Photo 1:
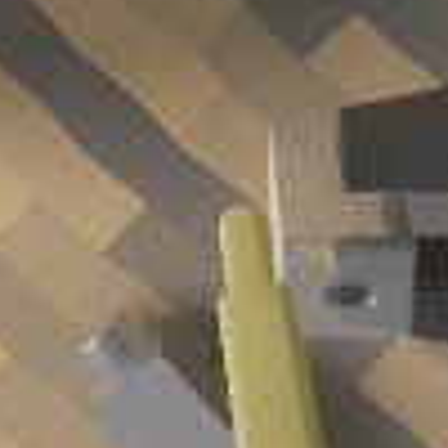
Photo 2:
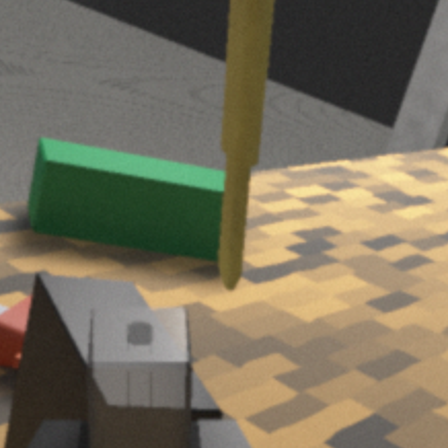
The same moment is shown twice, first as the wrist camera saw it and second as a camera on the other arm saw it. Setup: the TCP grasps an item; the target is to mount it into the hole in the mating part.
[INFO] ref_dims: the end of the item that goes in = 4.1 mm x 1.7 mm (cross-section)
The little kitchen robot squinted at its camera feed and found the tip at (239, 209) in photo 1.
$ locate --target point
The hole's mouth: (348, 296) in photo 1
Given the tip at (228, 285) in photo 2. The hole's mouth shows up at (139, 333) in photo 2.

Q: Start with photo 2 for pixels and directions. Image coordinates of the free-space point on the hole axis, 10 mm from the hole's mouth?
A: (139, 235)
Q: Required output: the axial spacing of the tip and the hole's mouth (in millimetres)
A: 0.2 mm
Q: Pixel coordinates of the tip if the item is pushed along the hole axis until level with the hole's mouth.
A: (228, 287)
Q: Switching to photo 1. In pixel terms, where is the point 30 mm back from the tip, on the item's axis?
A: (276, 426)
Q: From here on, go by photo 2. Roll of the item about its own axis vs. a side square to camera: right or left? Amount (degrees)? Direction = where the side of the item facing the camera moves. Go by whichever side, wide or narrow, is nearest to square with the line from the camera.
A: Right, 19.7°
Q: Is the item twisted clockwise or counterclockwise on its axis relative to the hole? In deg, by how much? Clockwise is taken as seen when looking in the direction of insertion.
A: Counterclockwise, 13.5°
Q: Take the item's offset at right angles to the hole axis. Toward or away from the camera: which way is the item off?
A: Away from the camera
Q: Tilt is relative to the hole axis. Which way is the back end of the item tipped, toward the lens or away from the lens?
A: Toward the lens
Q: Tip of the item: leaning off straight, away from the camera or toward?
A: Away
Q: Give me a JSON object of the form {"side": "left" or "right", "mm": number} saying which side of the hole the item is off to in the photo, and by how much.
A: {"side": "right", "mm": 8.8}
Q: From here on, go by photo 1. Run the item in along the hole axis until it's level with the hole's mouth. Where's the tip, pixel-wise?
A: (239, 208)
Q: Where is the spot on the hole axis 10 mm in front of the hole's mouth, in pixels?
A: (360, 365)
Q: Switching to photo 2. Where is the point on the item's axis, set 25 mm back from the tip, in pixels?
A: (248, 37)
